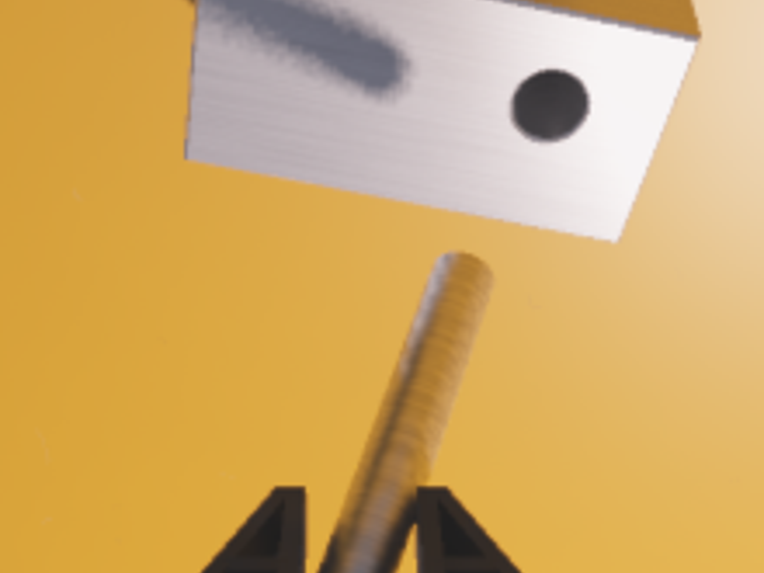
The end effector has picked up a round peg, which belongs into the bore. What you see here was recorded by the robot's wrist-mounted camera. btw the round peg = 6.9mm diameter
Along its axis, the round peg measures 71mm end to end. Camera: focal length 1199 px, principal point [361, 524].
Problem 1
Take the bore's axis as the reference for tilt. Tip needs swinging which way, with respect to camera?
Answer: Away from the camera.
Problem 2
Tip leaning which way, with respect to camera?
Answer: Toward the camera.
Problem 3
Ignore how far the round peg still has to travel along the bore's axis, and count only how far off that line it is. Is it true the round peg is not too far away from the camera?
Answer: No
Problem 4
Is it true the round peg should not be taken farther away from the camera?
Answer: Yes
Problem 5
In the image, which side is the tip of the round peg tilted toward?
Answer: Right
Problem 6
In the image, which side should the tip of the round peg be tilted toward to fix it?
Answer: Left
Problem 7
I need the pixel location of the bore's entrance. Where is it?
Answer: [549, 106]
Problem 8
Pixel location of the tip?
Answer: [464, 273]
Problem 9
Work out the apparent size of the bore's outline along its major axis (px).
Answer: 76
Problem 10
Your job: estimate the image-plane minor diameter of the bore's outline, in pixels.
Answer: 67
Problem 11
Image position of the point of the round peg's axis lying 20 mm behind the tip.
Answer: [414, 413]
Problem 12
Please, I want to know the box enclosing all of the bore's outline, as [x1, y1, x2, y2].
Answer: [512, 71, 587, 140]
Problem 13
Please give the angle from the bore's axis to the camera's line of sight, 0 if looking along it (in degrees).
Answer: 29
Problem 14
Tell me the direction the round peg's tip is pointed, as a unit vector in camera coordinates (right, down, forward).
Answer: [0.29, -0.80, 0.53]
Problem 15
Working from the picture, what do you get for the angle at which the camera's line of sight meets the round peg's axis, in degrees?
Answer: 46
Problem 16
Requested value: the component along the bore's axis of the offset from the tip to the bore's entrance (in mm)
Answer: 22.7
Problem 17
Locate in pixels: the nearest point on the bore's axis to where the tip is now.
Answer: [558, 220]
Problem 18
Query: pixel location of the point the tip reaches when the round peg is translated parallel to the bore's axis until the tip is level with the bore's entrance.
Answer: [466, 159]
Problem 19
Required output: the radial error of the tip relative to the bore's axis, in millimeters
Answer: 11.5
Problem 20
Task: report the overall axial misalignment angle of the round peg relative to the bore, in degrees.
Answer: 16
